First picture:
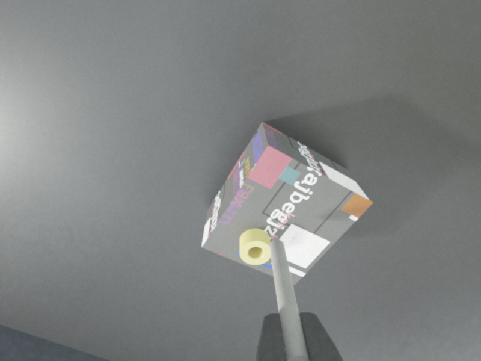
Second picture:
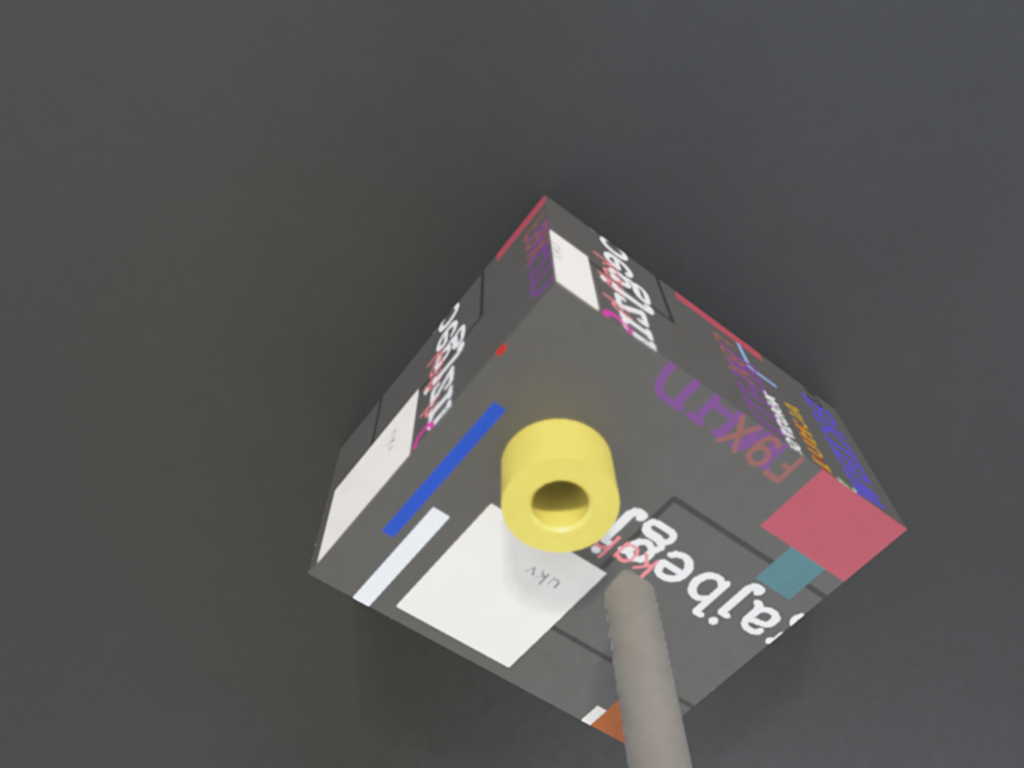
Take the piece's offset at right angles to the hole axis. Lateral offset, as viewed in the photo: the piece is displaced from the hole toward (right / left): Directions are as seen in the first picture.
Right
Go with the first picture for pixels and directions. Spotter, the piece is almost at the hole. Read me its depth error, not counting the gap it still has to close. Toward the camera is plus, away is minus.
+10 mm
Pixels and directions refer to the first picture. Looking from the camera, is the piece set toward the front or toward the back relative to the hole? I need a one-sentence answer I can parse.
It is set toward the front.
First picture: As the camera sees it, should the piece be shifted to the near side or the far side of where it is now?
the far side
